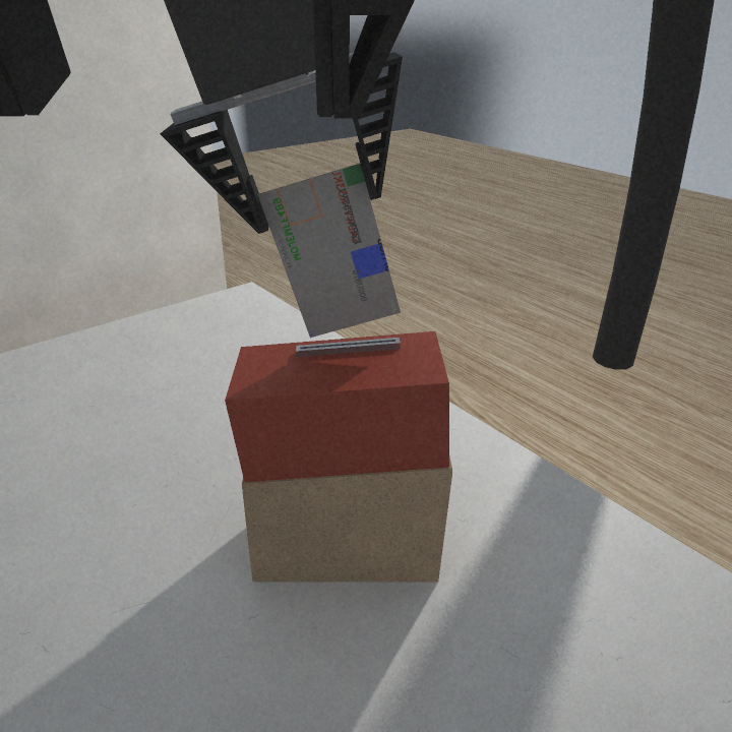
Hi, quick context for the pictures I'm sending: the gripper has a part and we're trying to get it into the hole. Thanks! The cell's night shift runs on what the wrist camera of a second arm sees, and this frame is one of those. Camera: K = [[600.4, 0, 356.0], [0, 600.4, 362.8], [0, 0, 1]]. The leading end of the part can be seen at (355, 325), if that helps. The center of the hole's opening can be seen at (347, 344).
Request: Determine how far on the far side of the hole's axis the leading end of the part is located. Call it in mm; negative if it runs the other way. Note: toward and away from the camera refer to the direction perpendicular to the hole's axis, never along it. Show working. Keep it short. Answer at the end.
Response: Tip at (355, 325), hole at (347, 344)
Gap along the axis ≈ 8.9 mm
Pushed straight in, it lands at (356, 338)
Its miss has a component of 4.6 px away from the camera
Scale that way ≈ 0.84 px/mm
Offset = 4.6 / 0.84 = 5.5 mm
=> 5.5
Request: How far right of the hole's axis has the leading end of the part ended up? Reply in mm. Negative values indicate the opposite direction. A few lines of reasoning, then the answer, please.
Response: Tip at (355, 325), hole at (347, 344)
Gap along the axis ≈ 8.9 mm
Pushed straight in, it lands at (356, 338)
Its miss has a component of 9.3 px right
Scale that way ≈ 1.73 px/mm
Offset = 9.3 / 1.73 = 5.4 mm
=> 5.4
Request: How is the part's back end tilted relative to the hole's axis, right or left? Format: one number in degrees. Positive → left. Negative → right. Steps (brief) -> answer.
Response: Tip at (355, 325)
50 mm back along its center line: (329, 244)
If it were straight, that would be at (347, 241)
The difference has a component of 17.8 px left
At about 1.88 px/mm, that's 17.8 / 1.88 = 9.5 mm
Its back end leans asin(9.5 / 50) = 11° that way, so its tip points right
=> 11
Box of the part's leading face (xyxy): [312, 312, 398, 337]
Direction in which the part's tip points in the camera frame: [0.27, 0.82, 0.50]
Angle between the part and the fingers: 0°
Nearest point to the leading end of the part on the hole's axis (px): (346, 330)
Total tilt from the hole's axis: 11°
